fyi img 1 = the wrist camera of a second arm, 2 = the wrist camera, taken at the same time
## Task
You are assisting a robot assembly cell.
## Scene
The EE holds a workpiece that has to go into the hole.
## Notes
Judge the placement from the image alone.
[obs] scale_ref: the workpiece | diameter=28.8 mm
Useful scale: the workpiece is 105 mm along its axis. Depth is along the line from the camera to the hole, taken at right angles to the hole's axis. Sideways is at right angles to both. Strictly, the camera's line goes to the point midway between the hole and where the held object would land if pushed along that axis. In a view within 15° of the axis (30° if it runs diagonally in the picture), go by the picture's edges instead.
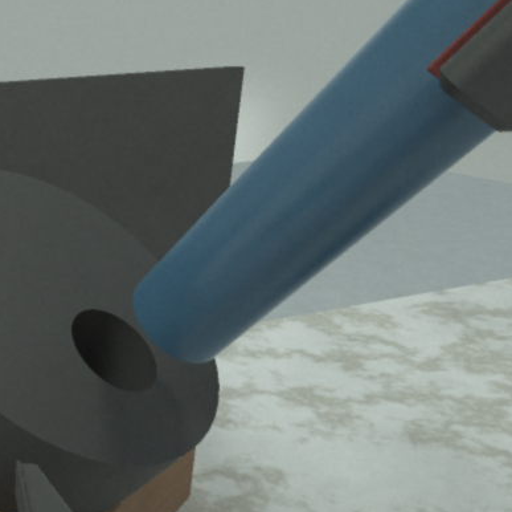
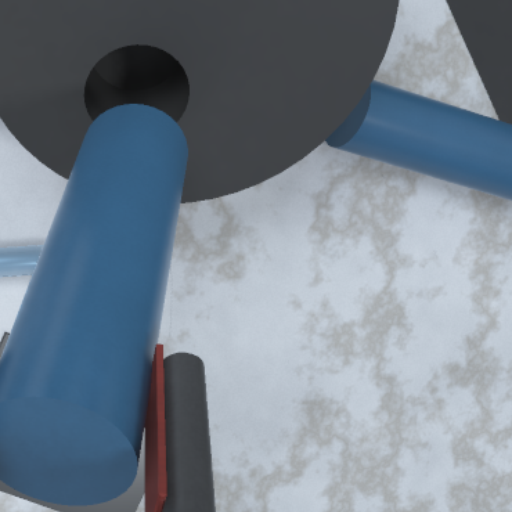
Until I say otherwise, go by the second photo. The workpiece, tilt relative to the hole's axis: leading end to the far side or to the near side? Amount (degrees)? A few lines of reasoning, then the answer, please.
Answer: If it were straight, the workpiece would be seen about 32° from end-on
It's seen about 30° from end-on
Its back end leans 32 - 30 = 2° to the near side, so its leading end points to the far side
Answer: 2° to the far side
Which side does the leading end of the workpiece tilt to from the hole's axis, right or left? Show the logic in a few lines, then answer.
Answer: Leading end at (134, 152)
50 mm back along its center line: (105, 261)
If it were straight, that would be at (133, 271)
The difference has a component of 27.8 px left
At about 4.46 px/mm, that's 27.8 / 4.46 = 6.2 mm
Its back end leans asin(6.2 / 50) = 7° that way, so its leading end points right
Answer: right
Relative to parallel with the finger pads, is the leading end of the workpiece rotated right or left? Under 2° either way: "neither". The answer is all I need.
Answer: right
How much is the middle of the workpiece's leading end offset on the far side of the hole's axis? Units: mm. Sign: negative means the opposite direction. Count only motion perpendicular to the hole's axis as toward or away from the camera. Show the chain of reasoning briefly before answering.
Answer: The second photo: leading end at (134, 152), hole at (136, 95)
The first photo: leading end at (177, 318), hole at (114, 349)
Let g be the gap along the axis, d the offset away from the second photo's camera, and s the offset to the right in the second photo
s ≈ -0.3 mm
In the second photo it looks 15.3 mm out along the axis: 0.46 g + 0.89 d = 15.3
In the first photo it looks 18.0 mm out along the axis: 0.82 g + 0.24 d + 0.52 s = 18.0
Solving: g = 20.2 mm, d = 6.8 mm
Answer: 6.8
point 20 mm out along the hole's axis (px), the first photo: (157, 306)
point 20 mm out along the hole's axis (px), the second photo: (135, 131)
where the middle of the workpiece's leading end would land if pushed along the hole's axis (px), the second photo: (135, 116)
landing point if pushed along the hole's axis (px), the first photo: (133, 360)
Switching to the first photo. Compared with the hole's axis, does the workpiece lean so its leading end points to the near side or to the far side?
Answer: far side
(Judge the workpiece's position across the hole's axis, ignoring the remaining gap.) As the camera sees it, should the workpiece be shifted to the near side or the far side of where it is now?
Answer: the near side
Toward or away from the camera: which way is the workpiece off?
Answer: Away from the camera
